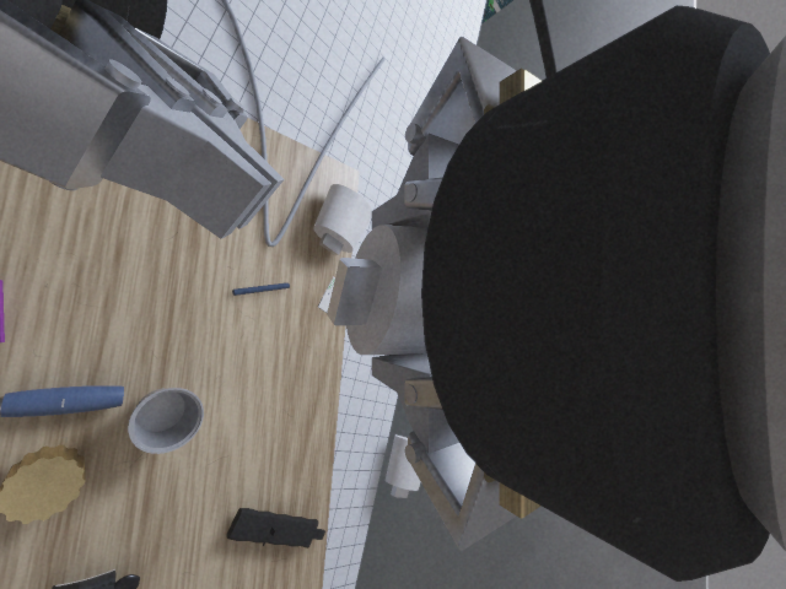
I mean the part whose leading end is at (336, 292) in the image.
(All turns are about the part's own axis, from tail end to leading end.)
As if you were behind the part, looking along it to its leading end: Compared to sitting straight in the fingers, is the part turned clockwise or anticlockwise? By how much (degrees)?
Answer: 28° anticlockwise
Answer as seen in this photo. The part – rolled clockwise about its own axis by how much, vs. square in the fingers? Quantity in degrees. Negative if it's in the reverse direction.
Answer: 28
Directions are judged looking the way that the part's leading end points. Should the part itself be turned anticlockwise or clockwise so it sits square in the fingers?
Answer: clockwise
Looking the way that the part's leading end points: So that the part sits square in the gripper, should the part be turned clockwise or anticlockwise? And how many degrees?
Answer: 28° clockwise
